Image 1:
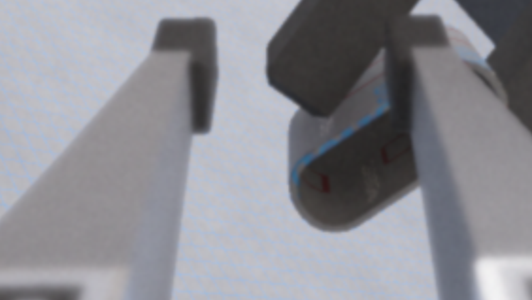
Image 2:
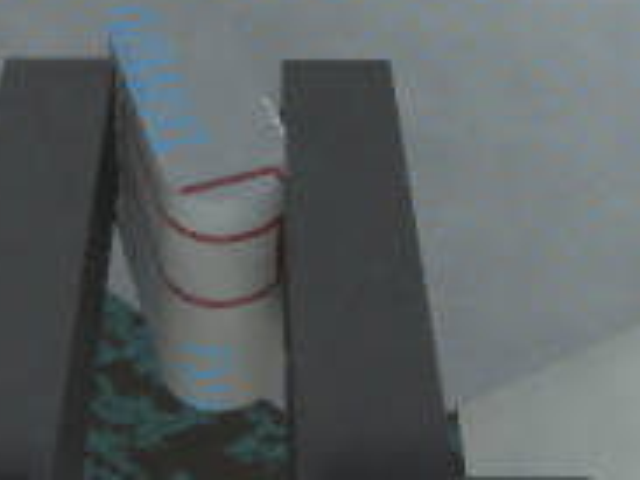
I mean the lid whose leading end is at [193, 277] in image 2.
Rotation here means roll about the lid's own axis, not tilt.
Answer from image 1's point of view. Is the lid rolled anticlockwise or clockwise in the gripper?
clockwise

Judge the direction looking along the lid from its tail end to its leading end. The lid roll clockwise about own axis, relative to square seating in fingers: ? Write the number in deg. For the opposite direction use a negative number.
-19

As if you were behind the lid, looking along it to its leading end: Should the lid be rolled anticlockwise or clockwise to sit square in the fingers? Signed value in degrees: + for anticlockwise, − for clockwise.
-19
